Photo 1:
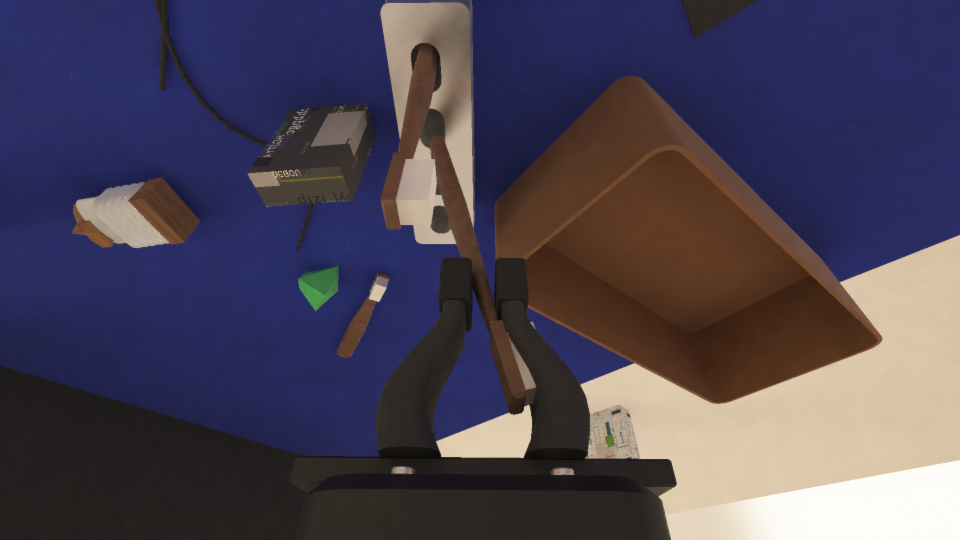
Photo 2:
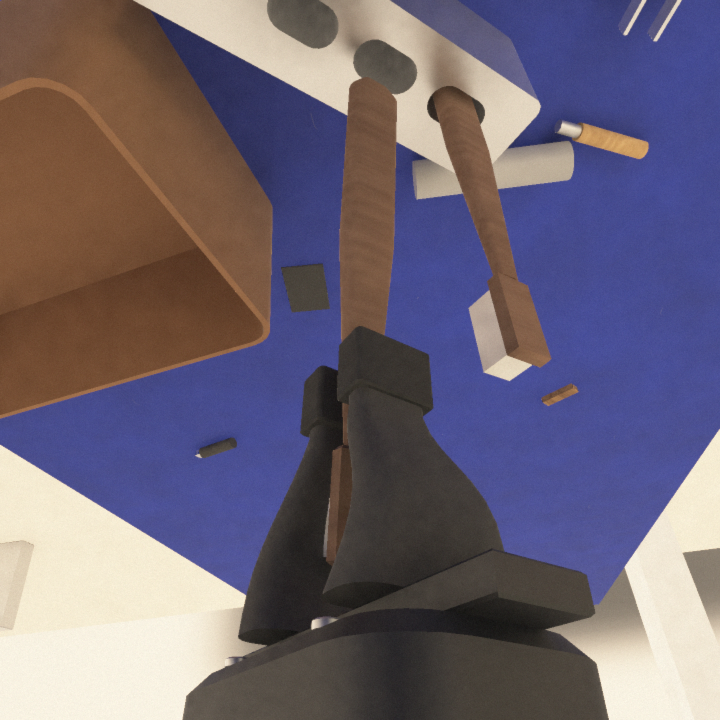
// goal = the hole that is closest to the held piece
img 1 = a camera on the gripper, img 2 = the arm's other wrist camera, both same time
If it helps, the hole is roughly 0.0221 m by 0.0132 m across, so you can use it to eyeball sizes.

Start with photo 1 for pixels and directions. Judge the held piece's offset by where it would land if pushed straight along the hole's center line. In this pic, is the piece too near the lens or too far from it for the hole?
Too far
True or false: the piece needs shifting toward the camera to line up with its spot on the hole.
True
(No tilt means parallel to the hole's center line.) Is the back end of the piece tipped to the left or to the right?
right
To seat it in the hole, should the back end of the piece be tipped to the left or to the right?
left
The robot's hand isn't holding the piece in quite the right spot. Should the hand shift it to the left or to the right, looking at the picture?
It should shift it to the left.
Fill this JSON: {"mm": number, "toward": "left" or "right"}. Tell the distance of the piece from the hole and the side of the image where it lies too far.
{"mm": 3.6, "toward": "right"}
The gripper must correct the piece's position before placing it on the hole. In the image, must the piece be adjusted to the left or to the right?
To the left
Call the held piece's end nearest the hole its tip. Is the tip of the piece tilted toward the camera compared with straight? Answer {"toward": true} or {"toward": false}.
{"toward": false}
